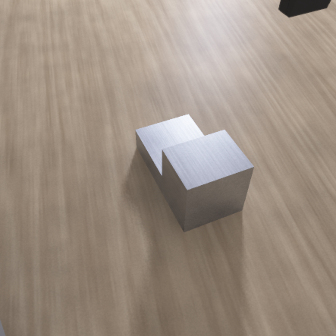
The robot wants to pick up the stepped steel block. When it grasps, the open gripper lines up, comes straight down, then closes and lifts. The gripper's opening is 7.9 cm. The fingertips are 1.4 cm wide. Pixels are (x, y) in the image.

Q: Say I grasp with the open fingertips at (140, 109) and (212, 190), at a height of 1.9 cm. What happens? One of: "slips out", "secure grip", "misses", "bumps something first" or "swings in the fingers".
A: bumps something first
